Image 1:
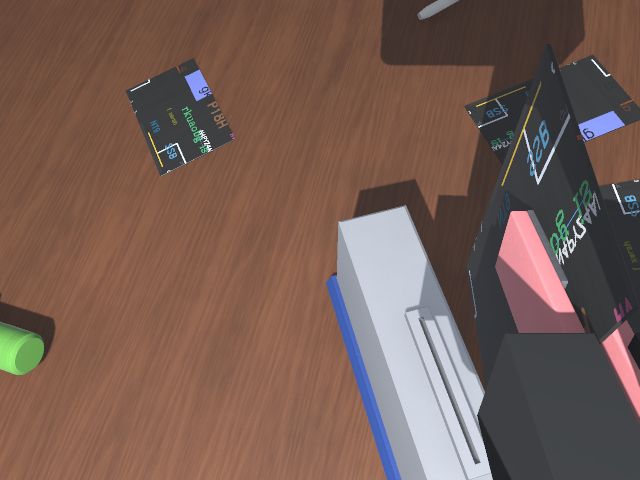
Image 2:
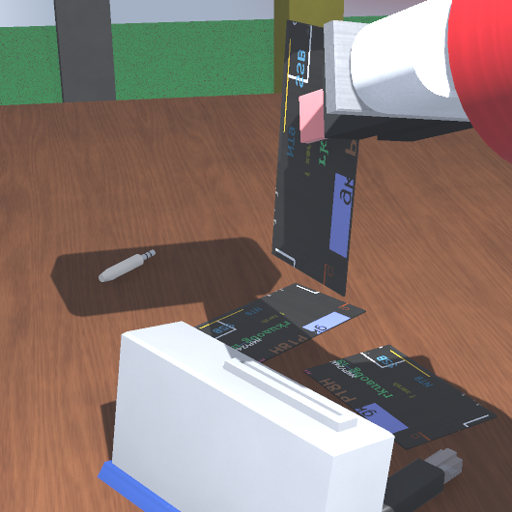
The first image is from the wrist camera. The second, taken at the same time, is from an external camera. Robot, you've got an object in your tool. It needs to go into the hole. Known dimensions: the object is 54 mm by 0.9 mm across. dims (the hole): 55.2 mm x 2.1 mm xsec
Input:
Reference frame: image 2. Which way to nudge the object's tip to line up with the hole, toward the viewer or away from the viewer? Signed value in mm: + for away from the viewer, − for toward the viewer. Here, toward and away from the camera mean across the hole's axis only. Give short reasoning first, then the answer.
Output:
Image 2: tip at [306, 274], hole at [288, 387]
Image 1: tip at [480, 345], hole at [447, 385]
Let g be the gap along the axis, d the offset away from image 2's camera, and s the offset to the right in image 2
s ≈ 0.9 mm
In image 2 it looks 41.1 mm out along the axis: 0.92 g + 0.4 d = 41.1
In image 1 it looks 15.4 mm out along the axis: 0.32 g + 0.93 d + 0.17 s = 15.4
Solving: g = 44.2 mm, d = 1.2 mm
So: -1.2

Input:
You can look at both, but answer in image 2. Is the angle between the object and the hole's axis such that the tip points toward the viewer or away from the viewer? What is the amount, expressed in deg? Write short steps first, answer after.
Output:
If it were straight, the object would be seen about 72° from end-on
It's seen about 74° from end-on
Its rear end leans 74 - 72 = 2° away from the viewer, so its tip points toward the viewer
So: 2 deg toward

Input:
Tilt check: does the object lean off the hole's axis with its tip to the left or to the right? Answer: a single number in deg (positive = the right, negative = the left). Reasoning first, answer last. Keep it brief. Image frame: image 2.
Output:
Tip at [306, 274]
50 mm back along its center line: [317, 135]
If it were straight, that would be at [325, 136]
The difference has a component of 8.1 px to the left
At about 2.9 px/mm, that's 8.1 / 2.9 = 2.8 mm
Its rear end leans asin(2.8 / 50) = 3° that way, so its tip points to the right
So: 3

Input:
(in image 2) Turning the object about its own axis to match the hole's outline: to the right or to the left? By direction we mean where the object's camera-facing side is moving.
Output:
Right

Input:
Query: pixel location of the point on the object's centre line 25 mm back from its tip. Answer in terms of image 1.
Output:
[499, 310]

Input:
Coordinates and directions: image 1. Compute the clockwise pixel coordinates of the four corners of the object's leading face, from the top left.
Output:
[466, 269], [469, 269], [496, 435], [493, 435]

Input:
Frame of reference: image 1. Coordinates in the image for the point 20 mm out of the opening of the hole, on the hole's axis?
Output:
[458, 370]

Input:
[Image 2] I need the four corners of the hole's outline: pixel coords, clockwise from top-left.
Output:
[239, 361], [243, 360], [342, 414], [338, 415]

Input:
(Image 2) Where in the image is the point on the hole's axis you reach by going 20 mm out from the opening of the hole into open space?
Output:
[295, 337]

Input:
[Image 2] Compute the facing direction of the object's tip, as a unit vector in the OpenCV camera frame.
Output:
[-0.08, 0.94, 0.34]

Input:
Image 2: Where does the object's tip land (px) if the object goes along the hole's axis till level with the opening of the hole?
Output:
[291, 385]

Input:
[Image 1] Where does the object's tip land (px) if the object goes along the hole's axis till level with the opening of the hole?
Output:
[451, 383]

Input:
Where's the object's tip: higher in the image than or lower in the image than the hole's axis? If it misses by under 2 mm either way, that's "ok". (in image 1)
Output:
ok

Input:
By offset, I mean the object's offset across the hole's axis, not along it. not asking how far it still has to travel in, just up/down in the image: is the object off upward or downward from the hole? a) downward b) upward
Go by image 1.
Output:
b
